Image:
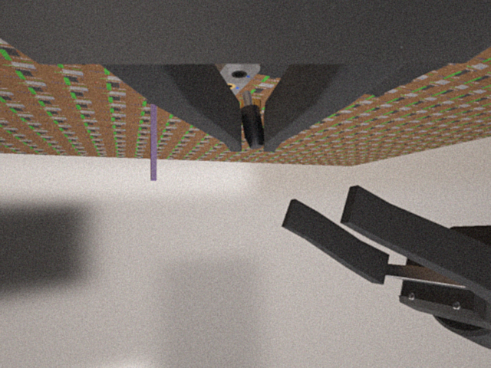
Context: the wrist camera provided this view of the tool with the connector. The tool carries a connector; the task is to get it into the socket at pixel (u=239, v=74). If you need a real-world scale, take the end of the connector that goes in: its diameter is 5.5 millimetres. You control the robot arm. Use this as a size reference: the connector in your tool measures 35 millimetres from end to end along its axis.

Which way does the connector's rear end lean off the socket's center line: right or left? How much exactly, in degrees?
8 deg right
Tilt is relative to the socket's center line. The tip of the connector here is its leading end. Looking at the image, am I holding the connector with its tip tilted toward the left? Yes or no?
Yes
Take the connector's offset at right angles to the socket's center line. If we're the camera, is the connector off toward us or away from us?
away from us
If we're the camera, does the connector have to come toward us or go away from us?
toward us
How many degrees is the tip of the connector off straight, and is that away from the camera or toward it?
3°, away from the camera
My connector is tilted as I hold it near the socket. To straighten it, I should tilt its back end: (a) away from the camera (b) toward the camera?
a
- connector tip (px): (246,92)
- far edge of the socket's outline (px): (239,76)
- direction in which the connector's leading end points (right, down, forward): [-0.17, -0.97, 0.15]
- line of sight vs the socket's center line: 63 deg
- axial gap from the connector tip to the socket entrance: 0.0085 m
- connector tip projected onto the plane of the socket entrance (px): (245,78)
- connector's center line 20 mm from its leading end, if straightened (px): (247,124)
